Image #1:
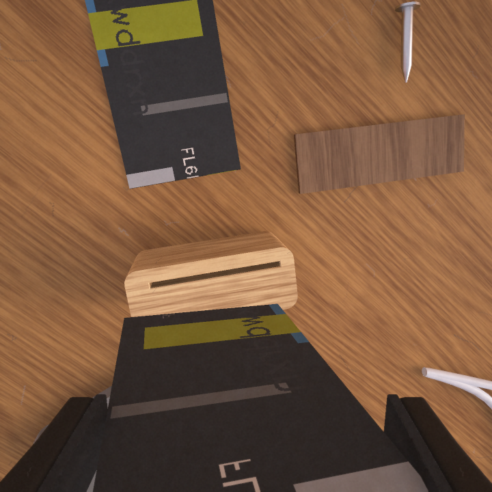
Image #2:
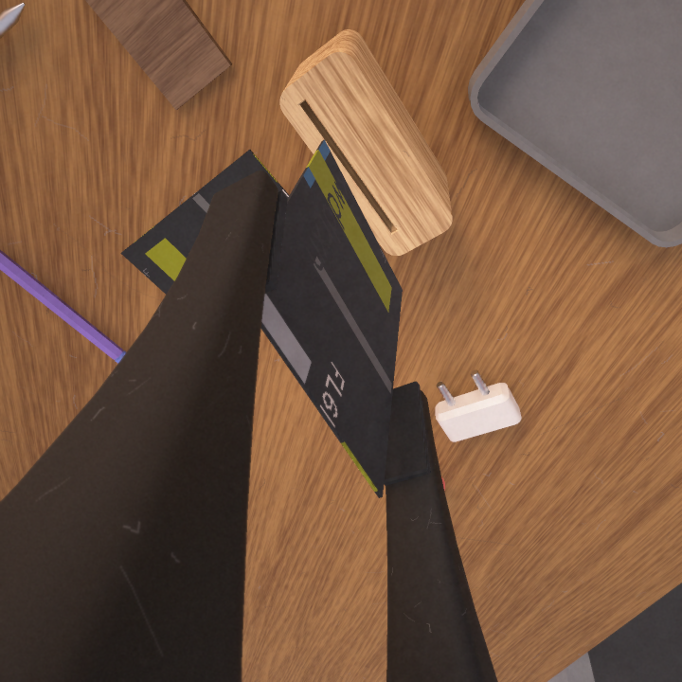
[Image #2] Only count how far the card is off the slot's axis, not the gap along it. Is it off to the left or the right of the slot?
right
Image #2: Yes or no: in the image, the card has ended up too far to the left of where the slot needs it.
No
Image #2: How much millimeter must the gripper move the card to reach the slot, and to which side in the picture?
7 mm to the left
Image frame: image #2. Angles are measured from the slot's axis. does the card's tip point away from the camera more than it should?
yes
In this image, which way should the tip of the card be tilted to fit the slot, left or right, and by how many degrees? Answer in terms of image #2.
Left, 3 degrees
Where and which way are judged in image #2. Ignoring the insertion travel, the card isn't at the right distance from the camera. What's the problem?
It's too far from the camera.
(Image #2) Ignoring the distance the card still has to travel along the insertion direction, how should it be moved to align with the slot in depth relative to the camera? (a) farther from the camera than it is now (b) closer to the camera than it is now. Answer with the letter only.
b
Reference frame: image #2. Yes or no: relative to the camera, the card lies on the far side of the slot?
Yes
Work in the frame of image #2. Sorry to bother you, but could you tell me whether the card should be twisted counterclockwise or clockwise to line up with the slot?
Counterclockwise
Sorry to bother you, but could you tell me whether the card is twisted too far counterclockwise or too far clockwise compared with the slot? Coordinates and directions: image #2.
Clockwise
